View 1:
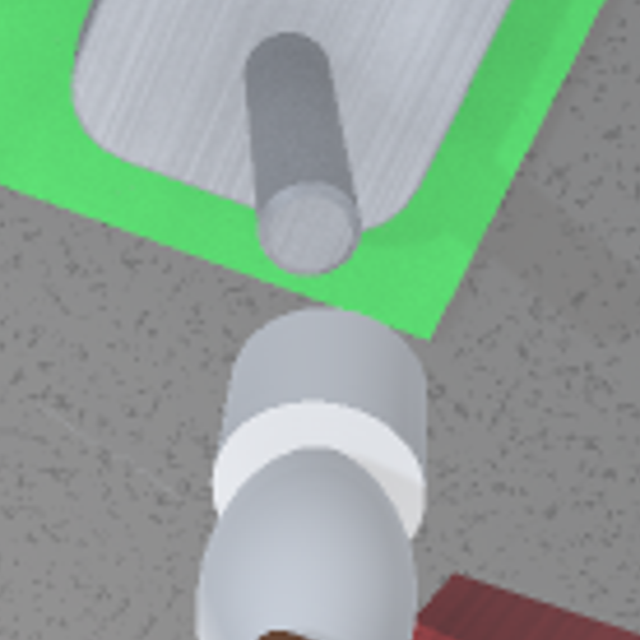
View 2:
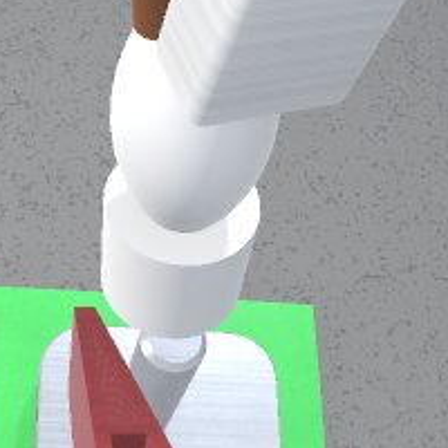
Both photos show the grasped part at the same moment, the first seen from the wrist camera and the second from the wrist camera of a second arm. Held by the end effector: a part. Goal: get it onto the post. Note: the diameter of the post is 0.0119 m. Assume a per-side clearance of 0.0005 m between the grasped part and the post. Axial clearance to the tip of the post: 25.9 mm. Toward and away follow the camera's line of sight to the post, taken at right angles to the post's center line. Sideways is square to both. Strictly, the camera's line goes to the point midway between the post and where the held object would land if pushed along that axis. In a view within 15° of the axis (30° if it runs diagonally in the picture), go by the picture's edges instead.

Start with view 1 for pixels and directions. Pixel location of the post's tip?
[310, 234]
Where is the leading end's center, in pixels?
[328, 391]
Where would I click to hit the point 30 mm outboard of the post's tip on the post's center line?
[328, 359]
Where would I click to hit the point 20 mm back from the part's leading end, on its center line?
[316, 502]
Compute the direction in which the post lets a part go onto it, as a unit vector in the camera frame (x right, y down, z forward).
[0.05, -0.41, 0.91]
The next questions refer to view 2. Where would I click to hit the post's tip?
[175, 337]
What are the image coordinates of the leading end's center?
[170, 279]
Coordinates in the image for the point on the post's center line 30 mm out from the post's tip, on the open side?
[212, 252]
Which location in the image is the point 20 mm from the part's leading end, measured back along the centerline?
[183, 192]
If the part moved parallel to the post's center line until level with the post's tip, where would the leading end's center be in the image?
[144, 350]
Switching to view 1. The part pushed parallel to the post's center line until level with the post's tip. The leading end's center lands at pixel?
[313, 281]
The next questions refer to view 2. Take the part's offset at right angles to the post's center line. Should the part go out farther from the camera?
Yes
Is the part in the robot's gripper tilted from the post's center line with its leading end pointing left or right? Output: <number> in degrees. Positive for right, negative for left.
+7
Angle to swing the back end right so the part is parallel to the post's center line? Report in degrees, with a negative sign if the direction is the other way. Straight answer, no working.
+7
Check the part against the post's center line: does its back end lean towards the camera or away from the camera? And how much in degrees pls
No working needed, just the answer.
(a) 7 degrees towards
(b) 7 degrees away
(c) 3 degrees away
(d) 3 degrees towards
c
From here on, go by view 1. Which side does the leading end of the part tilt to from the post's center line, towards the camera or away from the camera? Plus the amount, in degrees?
1 degree towards
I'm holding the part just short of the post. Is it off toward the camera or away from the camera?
It's off away from the camera.
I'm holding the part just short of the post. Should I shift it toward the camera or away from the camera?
I should shift it toward the camera.
